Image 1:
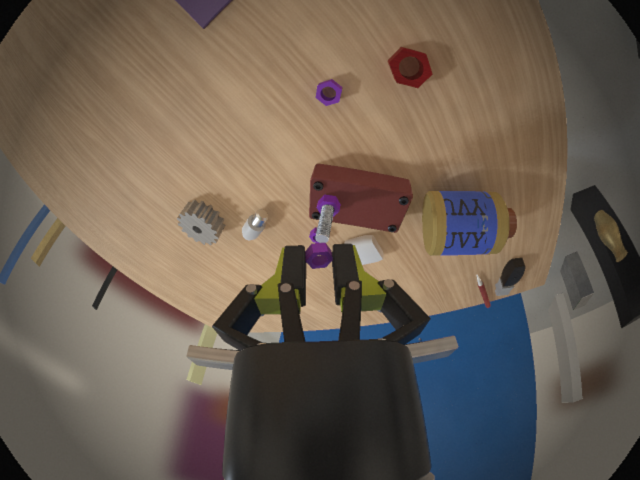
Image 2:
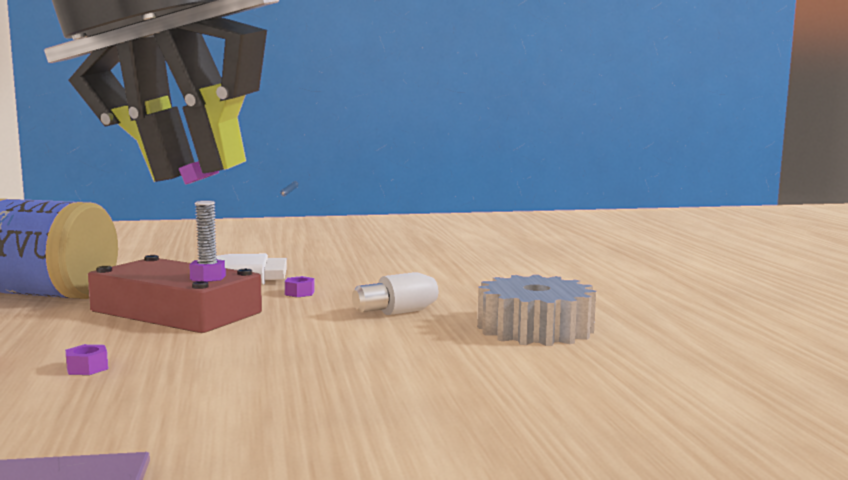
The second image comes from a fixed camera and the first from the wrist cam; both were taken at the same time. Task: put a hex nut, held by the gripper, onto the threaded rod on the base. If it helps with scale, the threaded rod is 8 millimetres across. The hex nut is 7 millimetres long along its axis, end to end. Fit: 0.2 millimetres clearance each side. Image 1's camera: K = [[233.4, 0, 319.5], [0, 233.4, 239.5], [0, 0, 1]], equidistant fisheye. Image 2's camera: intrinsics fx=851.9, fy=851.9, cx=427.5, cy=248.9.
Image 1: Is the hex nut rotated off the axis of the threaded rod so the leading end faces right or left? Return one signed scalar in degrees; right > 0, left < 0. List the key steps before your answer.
Leading end at (317, 251)
10 mm back along its center line: (321, 265)
If it were straight, that would be at (314, 266)
The difference has a component of 6.2 px right
At about 1.97 px/mm, that's 6.2 / 1.97 = 3.1 mm
Its tail end leans asin(3.1 / 10) = 18° that way, so its leading end points left
Answer: -18

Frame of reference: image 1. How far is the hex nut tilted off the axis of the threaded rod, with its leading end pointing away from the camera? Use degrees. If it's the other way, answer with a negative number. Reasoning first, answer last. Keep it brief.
Leading end at (317, 251)
10 mm back along its center line: (321, 265)
If it were straight, that would be at (314, 266)
The difference has a component of 1.5 px toward the camera
At about 1.05 px/mm, that's 1.5 / 1.05 = 1.4 mm
Its tail end leans asin(1.4 / 10) = 8° that way, so its leading end points away from the camera
Answer: 8
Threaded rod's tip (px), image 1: (321, 239)
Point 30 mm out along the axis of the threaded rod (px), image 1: (312, 285)
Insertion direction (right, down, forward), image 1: [0.16, -0.76, 0.62]
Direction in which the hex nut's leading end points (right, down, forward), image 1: [-0.18, -0.69, 0.70]
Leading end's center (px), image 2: (202, 178)
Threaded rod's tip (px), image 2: (204, 202)
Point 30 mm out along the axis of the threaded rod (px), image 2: (201, 127)
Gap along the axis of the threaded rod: 9.8 mm
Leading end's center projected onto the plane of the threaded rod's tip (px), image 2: (203, 202)
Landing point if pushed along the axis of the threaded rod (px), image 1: (320, 237)

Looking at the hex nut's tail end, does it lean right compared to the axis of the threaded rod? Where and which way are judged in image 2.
No
